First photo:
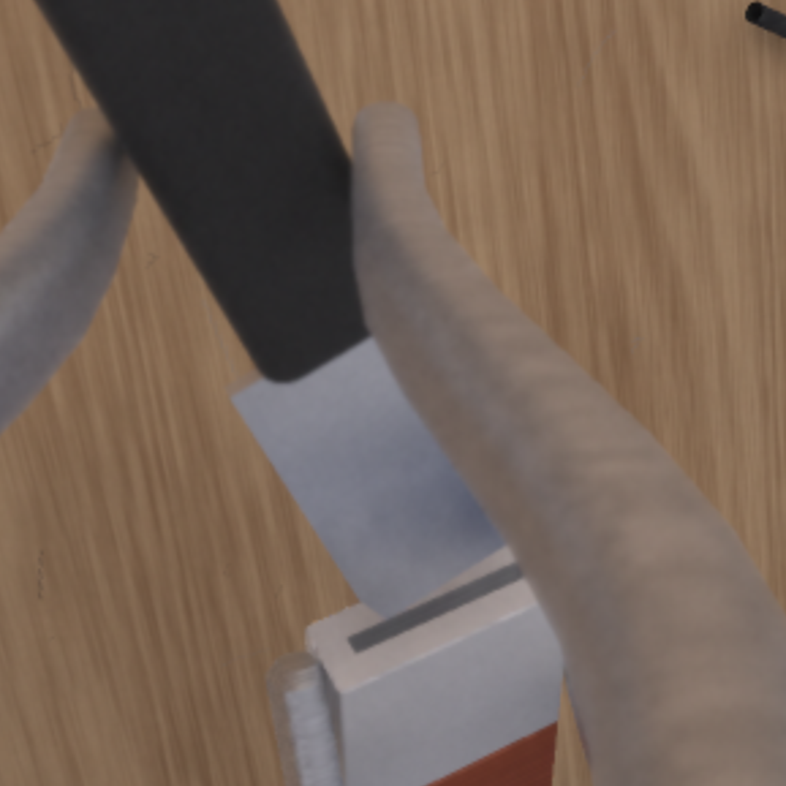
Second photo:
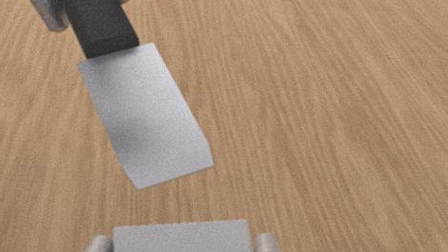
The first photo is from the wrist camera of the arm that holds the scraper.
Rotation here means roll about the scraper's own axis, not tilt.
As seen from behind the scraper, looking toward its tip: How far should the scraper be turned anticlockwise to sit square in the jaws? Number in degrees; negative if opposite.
-25.8
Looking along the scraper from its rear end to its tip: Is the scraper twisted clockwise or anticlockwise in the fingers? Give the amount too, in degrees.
Anticlockwise, 25.8°
